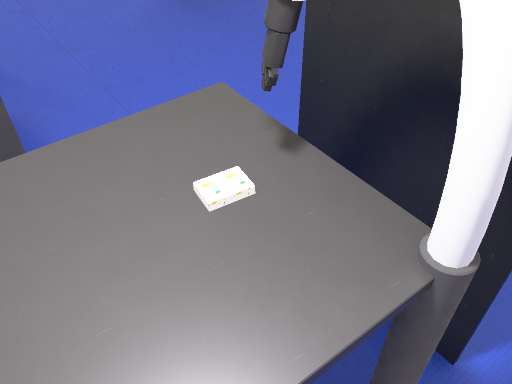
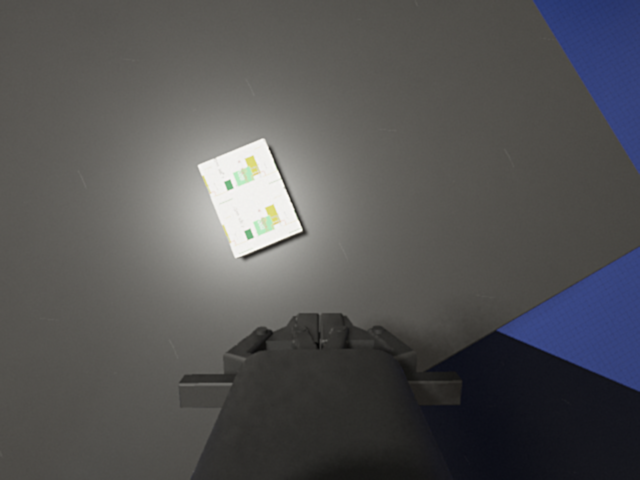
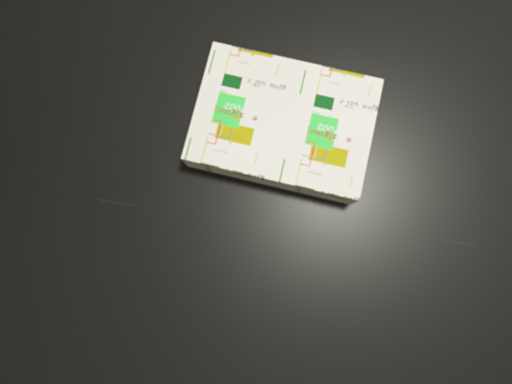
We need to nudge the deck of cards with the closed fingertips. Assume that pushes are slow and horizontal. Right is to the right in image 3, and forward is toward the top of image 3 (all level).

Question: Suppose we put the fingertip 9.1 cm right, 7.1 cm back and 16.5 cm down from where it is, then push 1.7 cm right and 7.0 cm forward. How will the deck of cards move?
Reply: It slides along with almost no turn.
